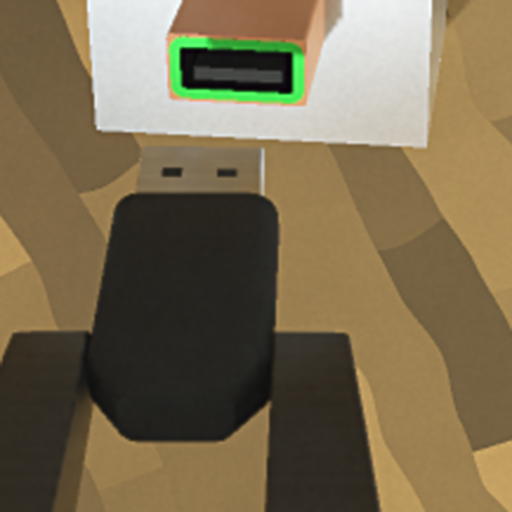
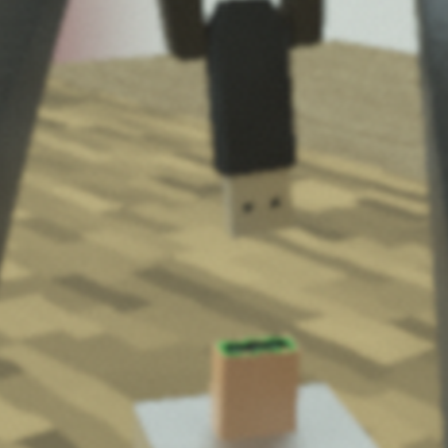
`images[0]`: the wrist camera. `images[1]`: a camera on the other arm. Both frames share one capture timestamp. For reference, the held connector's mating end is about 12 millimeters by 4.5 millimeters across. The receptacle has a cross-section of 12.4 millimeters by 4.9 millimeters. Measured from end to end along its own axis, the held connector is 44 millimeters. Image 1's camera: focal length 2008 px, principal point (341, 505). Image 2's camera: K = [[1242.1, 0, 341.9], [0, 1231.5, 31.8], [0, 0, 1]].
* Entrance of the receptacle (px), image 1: (236, 70)
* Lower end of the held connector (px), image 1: (203, 166)
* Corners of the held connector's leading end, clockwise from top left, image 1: (141, 145), (264, 145), (264, 187), (143, 186)
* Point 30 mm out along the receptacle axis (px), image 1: (190, 201)
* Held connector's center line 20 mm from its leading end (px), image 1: (192, 268)
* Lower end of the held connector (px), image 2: (260, 231)
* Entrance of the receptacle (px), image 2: (256, 346)
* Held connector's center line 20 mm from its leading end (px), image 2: (253, 127)
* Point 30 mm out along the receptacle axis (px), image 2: (262, 191)
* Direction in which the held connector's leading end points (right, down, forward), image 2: [0.06, 0.99, 0.16]
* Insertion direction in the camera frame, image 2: [-0.04, 0.99, 0.13]
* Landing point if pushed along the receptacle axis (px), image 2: (256, 345)
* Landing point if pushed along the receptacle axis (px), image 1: (237, 71)
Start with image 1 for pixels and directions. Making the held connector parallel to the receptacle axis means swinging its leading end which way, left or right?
Right
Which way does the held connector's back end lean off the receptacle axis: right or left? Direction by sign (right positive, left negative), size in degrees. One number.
6
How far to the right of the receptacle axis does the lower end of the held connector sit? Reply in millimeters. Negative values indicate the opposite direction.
0
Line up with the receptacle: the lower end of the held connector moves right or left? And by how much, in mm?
0 mm
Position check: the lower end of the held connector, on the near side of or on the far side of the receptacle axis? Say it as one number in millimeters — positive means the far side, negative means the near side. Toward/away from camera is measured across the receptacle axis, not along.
0
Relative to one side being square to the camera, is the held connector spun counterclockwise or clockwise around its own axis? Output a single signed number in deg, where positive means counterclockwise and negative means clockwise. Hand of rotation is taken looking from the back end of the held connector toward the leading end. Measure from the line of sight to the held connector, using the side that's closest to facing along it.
8
